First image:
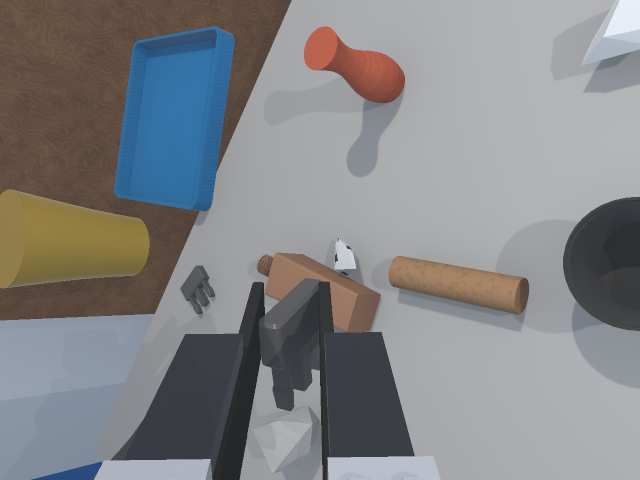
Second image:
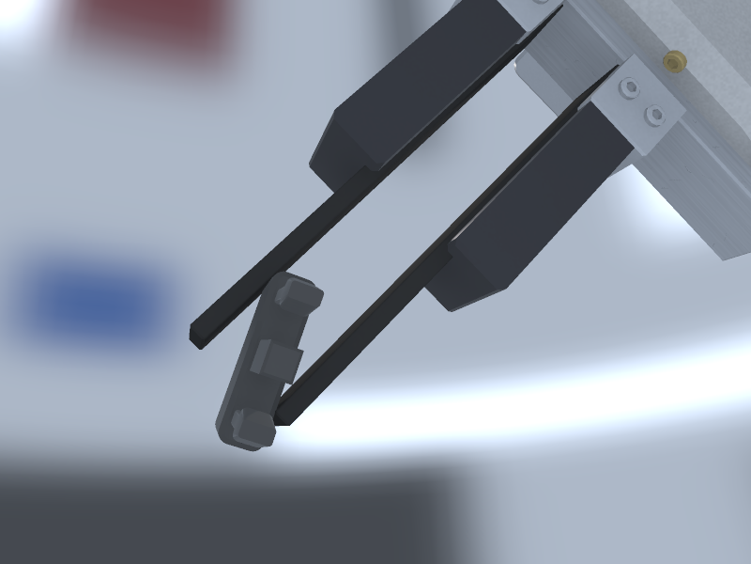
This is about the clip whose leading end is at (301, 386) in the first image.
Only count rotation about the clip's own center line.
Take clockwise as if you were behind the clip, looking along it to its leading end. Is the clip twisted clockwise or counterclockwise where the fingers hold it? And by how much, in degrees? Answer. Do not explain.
Clockwise, 27°
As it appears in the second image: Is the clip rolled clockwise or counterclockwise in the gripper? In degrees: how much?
Counterclockwise, 27°
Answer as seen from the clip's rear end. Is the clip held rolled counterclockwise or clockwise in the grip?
Clockwise
